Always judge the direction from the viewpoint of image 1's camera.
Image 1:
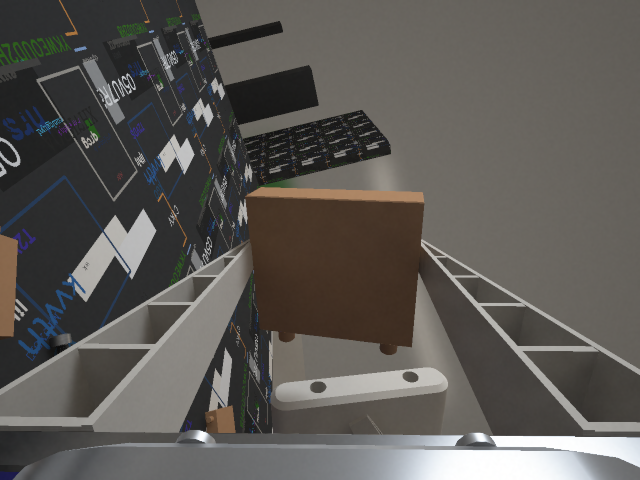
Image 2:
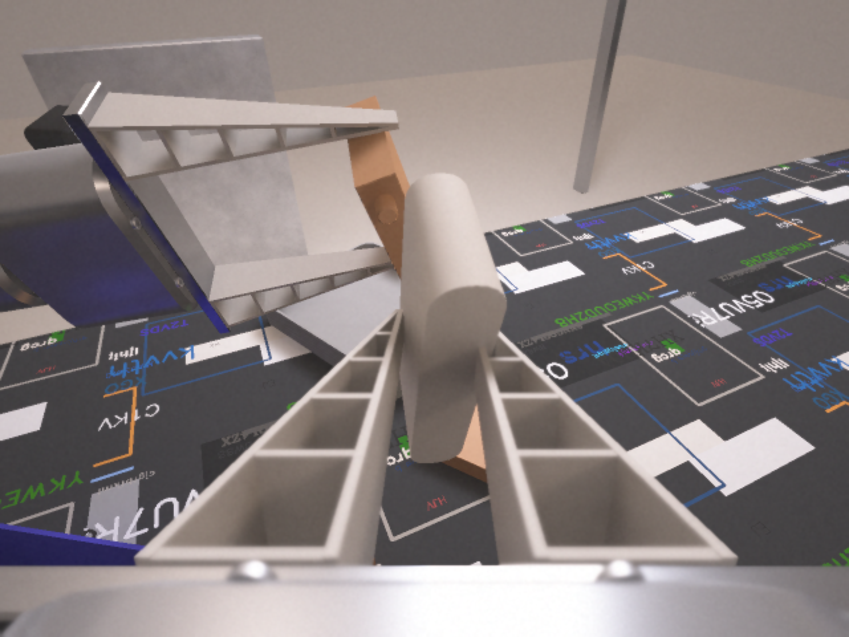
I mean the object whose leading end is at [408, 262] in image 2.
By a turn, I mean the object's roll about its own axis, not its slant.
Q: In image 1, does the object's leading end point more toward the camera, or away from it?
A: away
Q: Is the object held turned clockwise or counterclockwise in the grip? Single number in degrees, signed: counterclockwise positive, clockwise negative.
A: -11.3
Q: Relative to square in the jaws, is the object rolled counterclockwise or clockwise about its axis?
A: clockwise
